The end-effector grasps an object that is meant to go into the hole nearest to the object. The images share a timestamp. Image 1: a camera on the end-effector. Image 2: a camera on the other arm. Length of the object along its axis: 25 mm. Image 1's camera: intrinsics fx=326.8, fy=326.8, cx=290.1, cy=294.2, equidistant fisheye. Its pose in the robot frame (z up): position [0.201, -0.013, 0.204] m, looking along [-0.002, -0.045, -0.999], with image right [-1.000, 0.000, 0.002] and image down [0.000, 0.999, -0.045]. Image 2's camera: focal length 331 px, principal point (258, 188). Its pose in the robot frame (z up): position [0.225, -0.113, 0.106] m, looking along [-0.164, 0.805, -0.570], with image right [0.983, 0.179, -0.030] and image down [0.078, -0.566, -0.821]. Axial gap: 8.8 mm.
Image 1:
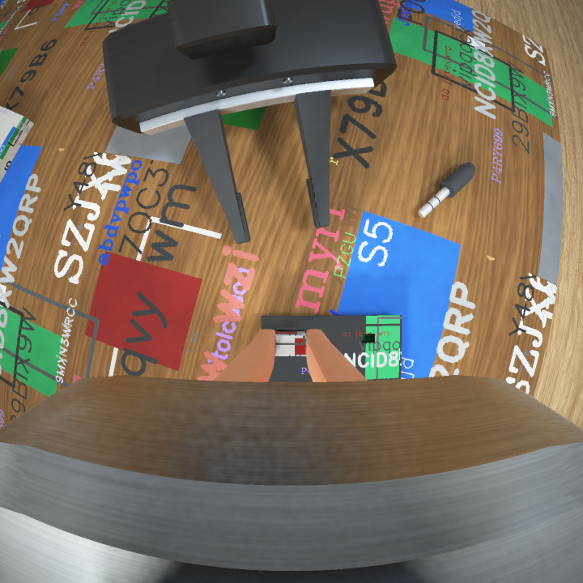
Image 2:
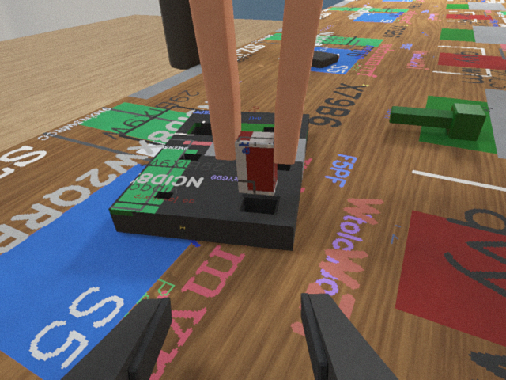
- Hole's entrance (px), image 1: (290, 339)
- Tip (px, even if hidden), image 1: (290, 340)
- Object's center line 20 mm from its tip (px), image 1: (290, 344)
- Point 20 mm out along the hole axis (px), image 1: (291, 342)
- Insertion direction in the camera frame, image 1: [0.00, 0.04, 1.00]
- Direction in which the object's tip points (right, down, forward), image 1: [-0.01, 0.05, 1.00]
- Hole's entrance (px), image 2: (258, 203)
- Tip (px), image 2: (258, 187)
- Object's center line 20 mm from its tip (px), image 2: (256, 147)
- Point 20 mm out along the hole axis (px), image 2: (256, 165)
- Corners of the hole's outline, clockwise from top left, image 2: (243, 195), (277, 197), (274, 212), (238, 209)
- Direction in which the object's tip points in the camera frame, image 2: [0.03, 0.82, 0.57]
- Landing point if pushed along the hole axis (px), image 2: (259, 203)
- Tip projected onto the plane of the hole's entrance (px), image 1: (290, 339)

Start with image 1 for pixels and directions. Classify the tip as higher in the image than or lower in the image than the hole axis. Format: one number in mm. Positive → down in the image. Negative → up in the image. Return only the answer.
0

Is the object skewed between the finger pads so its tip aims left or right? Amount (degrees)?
Left, 0.3 degrees
